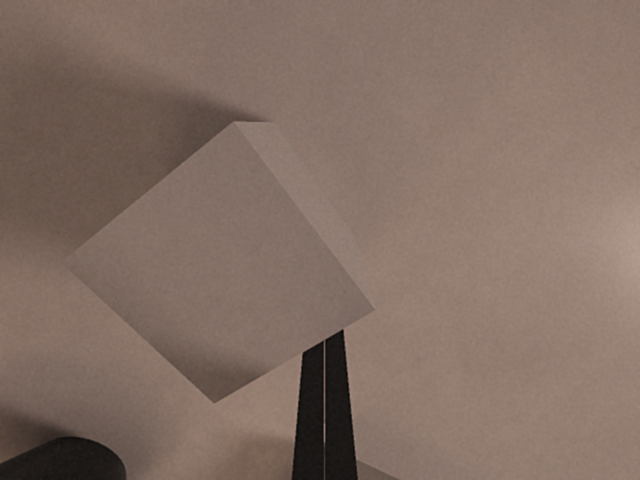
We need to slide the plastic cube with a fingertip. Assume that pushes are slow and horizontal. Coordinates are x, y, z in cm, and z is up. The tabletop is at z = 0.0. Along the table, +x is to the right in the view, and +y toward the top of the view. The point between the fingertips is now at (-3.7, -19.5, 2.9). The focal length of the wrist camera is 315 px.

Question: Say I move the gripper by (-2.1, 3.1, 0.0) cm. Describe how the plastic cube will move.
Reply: It slides along with almost no turn.

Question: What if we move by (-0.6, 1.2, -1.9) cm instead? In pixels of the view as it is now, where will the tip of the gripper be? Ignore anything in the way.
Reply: (311, 292)

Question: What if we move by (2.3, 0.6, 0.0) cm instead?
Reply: (376, 327)

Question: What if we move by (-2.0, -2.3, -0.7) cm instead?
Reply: (283, 366)
